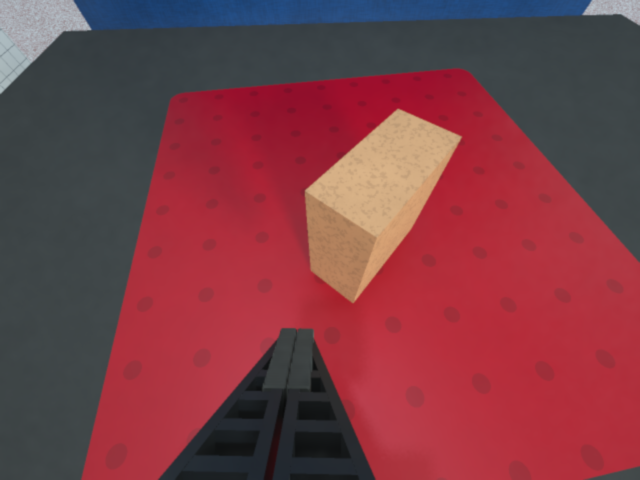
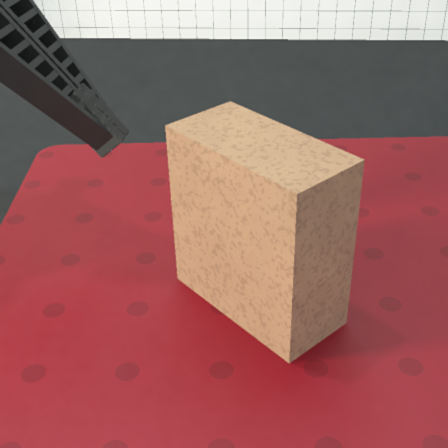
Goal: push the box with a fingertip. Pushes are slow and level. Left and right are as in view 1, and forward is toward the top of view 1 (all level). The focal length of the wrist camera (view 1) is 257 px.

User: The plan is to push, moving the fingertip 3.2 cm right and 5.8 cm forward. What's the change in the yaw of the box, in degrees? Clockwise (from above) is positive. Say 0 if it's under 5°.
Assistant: 0
